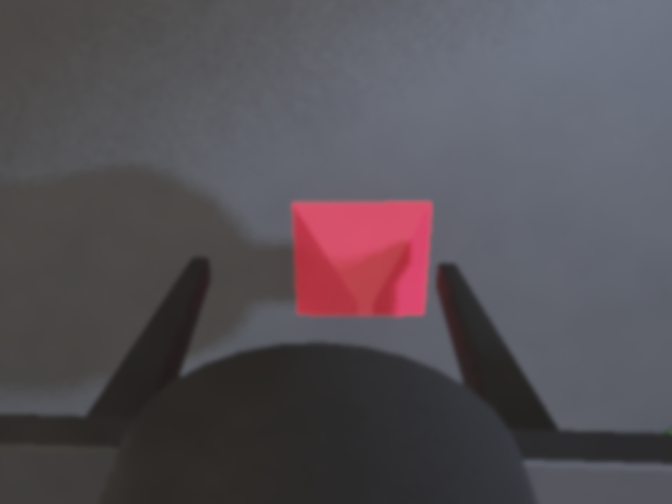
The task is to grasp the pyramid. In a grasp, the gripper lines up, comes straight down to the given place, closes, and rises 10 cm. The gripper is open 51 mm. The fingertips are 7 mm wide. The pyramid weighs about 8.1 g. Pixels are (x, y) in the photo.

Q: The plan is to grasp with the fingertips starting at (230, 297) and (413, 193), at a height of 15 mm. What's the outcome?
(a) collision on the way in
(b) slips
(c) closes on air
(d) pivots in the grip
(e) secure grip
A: c
